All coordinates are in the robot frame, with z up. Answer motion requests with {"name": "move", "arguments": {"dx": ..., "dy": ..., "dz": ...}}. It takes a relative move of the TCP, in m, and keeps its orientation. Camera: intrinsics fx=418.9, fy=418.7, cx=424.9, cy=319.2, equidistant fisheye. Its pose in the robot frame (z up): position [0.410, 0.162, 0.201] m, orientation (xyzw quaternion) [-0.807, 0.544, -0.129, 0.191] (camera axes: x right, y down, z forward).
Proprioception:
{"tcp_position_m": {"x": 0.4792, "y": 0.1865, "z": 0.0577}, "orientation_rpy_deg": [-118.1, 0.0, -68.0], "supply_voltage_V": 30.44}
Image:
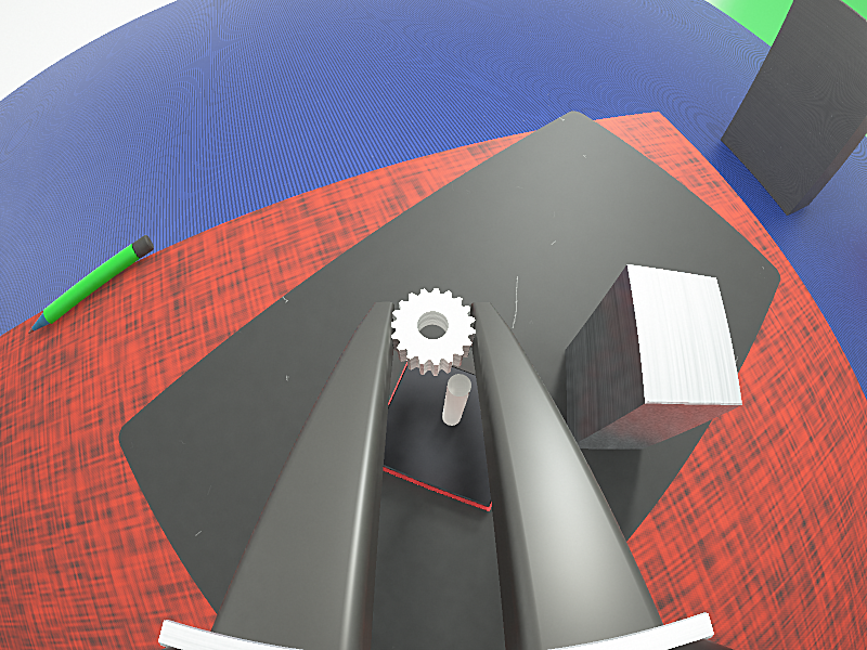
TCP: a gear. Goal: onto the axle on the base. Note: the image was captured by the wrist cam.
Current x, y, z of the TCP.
{"x": 0.4792, "y": 0.1865, "z": 0.0577}
